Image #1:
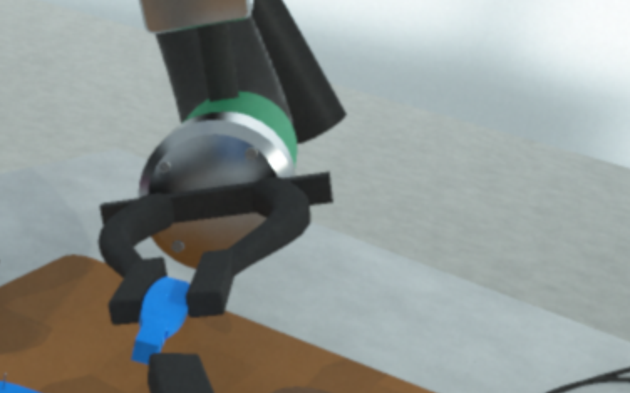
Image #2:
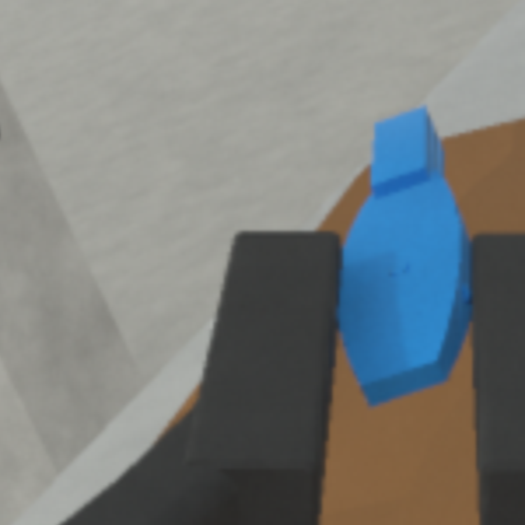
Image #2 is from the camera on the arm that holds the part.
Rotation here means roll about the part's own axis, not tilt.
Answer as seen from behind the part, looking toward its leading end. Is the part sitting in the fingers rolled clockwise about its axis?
no
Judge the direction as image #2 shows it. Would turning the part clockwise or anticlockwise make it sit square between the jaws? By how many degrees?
clockwise, 22°
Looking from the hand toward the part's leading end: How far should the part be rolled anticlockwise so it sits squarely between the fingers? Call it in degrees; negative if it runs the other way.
-22
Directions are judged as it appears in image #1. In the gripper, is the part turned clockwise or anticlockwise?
clockwise
